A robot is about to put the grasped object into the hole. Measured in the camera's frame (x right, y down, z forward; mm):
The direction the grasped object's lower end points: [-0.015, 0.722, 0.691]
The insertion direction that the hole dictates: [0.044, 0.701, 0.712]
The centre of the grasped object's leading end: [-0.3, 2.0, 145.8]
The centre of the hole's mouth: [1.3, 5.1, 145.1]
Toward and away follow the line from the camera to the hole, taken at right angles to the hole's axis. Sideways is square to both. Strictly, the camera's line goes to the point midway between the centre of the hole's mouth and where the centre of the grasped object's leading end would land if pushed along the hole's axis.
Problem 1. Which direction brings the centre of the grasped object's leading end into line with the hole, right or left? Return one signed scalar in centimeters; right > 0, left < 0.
+0.1

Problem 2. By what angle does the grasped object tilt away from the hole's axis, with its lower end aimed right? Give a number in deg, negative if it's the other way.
-3

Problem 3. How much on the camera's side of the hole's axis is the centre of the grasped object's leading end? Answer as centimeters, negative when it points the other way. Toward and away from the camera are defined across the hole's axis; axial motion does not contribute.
-0.3

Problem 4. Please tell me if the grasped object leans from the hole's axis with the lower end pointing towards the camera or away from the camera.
Towards
